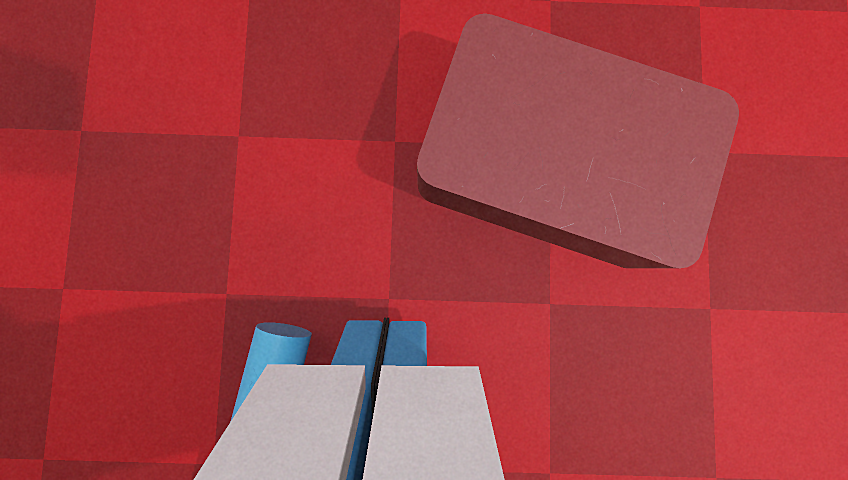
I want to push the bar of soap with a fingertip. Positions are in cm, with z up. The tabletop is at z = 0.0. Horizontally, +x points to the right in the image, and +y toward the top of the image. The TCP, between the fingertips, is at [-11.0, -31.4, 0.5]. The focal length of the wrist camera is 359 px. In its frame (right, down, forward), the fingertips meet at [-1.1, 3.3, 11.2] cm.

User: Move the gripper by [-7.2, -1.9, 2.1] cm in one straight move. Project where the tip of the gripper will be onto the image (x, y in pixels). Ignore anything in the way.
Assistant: [86, 440]

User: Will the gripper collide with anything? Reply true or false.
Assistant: true
